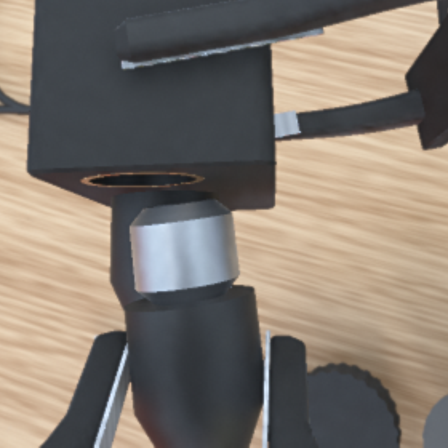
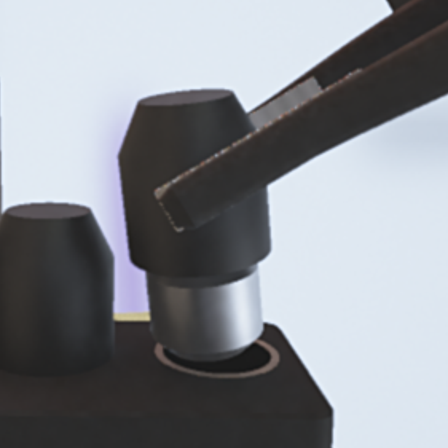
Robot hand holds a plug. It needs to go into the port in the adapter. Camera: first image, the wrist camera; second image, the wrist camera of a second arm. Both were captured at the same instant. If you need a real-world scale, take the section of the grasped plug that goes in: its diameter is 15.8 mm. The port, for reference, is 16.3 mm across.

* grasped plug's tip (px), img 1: (179, 203)
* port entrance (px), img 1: (143, 180)
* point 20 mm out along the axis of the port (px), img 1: (142, 319)
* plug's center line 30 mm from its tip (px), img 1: (202, 409)
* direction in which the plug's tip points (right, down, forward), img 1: [-0.13, -0.98, 0.16]
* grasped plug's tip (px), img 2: (207, 342)
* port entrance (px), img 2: (216, 352)
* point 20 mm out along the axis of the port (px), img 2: (219, 222)
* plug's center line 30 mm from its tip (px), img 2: (189, 138)
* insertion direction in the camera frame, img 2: [0.00, 0.99, 0.14]
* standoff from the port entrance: 0.004 m
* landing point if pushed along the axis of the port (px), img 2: (207, 366)
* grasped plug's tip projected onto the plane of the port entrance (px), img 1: (179, 180)
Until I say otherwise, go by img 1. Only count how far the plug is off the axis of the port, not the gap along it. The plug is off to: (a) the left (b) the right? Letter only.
b
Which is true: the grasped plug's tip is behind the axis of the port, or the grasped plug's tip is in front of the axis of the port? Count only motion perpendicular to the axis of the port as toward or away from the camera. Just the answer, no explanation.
behind
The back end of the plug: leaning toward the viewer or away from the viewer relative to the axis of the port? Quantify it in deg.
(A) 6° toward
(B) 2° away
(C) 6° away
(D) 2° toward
C
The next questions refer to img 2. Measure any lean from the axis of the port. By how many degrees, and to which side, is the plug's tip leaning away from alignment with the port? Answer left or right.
6 degrees, right
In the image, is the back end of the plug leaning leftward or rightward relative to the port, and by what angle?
Leftward, 6°
